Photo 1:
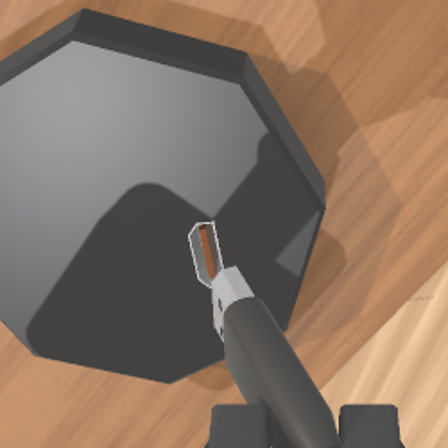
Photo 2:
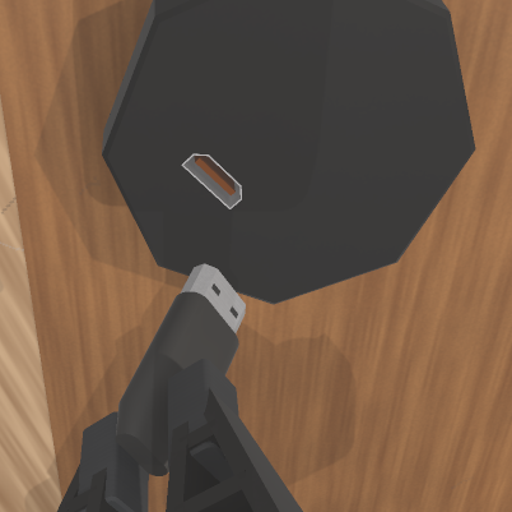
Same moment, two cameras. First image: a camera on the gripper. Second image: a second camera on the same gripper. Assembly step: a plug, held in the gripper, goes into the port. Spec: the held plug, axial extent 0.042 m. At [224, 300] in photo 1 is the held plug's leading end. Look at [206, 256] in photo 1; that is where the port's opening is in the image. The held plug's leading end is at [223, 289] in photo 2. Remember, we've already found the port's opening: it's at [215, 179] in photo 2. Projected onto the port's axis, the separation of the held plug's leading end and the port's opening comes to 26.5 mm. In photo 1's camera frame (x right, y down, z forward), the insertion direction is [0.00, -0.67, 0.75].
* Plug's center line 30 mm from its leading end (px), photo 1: [293, 417]
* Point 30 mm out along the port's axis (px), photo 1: [194, 348]
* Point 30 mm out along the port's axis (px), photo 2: [225, 258]
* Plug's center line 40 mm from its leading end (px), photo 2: [146, 446]
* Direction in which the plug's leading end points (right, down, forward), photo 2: [0.37, -0.75, 0.55]
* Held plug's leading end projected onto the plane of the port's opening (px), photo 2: [215, 218]
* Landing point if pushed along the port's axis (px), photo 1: [233, 222]
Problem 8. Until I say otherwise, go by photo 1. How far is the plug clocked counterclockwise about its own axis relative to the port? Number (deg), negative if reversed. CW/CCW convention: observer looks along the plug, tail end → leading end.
-7.2
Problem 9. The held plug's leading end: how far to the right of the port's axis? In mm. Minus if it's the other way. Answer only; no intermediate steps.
4.2
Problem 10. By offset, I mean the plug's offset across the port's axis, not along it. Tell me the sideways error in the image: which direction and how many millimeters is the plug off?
Right, 4.2 mm
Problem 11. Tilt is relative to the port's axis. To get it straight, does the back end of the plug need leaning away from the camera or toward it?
Toward the camera
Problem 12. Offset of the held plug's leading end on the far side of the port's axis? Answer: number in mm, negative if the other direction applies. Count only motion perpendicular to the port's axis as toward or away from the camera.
-8.5
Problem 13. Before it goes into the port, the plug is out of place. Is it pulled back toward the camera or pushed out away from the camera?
Pulled back
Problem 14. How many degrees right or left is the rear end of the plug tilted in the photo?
24.6° right.
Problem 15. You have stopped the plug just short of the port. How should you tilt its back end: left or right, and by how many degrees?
Left, 24.6°
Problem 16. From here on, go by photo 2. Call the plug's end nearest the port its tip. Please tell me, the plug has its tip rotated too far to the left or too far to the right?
Too far to the right.
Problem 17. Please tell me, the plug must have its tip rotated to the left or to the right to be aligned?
To the left.
